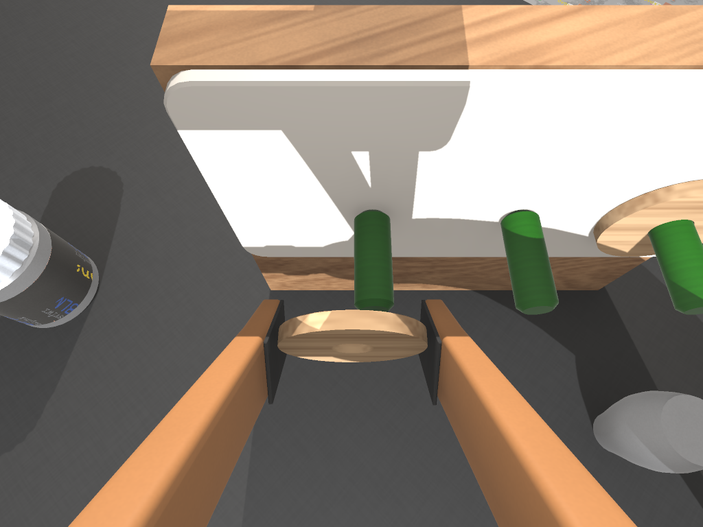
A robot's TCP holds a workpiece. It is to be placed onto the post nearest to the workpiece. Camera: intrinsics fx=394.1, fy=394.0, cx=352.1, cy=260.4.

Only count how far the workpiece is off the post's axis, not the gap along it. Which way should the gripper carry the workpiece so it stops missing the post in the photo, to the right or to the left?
It should carry it to the right.

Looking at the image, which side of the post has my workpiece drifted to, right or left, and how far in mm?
Left, 7.5 mm

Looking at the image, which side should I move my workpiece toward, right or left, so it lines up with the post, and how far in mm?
Right, 7.5 mm
